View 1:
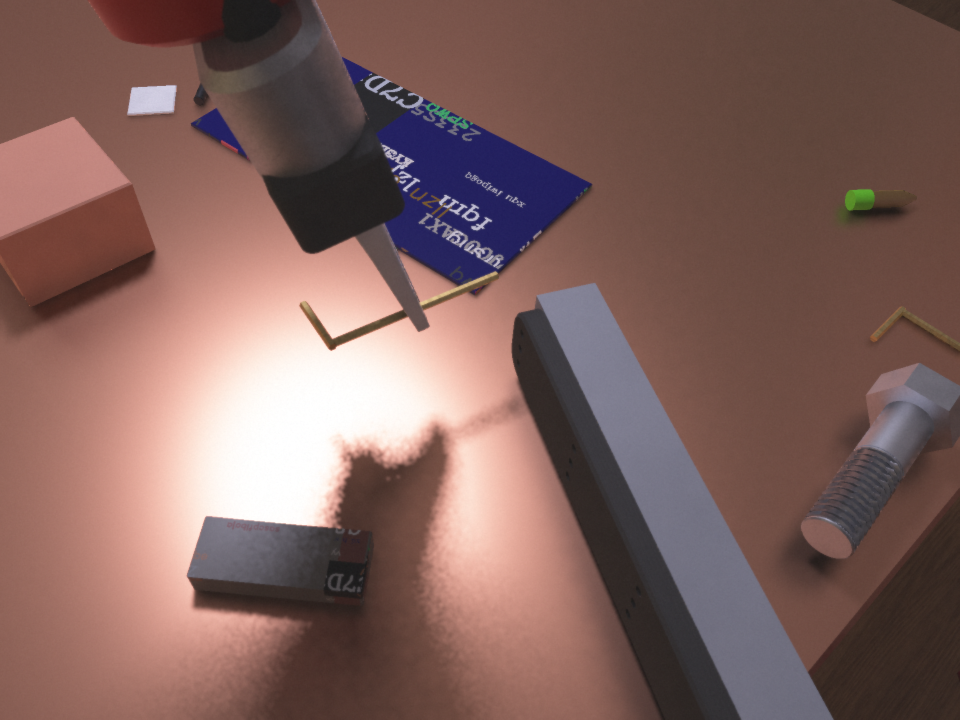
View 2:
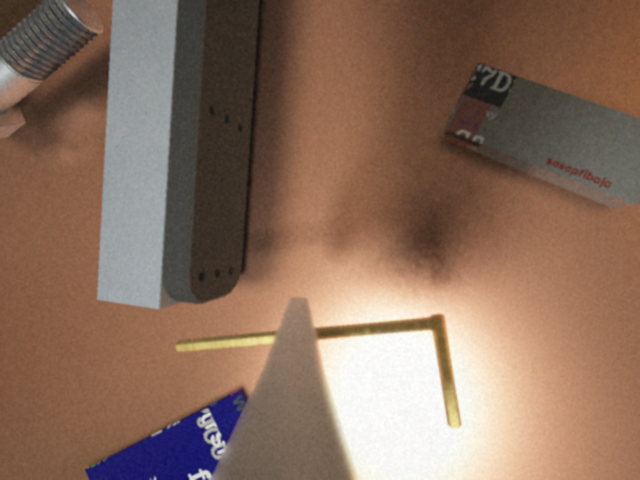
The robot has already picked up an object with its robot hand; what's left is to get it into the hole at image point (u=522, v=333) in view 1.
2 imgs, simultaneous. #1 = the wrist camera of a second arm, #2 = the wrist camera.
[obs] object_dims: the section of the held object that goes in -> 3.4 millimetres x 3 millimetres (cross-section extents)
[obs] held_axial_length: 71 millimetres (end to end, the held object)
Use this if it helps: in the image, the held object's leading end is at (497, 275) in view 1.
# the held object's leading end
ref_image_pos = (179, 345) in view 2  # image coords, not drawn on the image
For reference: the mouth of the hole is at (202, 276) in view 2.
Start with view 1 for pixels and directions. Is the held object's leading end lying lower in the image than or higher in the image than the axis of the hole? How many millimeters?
24.0 mm higher
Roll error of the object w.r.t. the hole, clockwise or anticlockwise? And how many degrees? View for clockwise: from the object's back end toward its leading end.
Unclear from this view: probably between 2° clockwise and 31° anticlockwise. I'd look again from closer, or from another side.
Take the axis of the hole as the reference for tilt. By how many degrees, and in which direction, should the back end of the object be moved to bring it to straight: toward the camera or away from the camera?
9°, away from the camera
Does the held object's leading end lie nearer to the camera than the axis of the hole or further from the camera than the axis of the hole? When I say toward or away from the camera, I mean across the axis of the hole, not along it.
Nearer
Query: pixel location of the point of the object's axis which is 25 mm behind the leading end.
(440, 298)
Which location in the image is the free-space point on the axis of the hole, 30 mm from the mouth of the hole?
(447, 350)
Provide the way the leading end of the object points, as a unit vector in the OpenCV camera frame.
[0.85, -0.39, 0.35]
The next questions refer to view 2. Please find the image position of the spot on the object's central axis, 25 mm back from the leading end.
(259, 338)
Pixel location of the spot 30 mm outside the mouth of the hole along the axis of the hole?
(286, 286)
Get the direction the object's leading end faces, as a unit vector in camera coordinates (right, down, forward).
[-0.95, 0.16, 0.26]
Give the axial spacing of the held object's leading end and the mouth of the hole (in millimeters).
5.5
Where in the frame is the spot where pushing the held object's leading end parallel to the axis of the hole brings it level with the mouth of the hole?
(162, 342)
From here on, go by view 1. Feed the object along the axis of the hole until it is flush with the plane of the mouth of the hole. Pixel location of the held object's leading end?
(510, 272)
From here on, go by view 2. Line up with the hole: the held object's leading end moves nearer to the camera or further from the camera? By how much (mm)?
11.3 mm further
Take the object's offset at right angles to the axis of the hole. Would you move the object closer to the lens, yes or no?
No
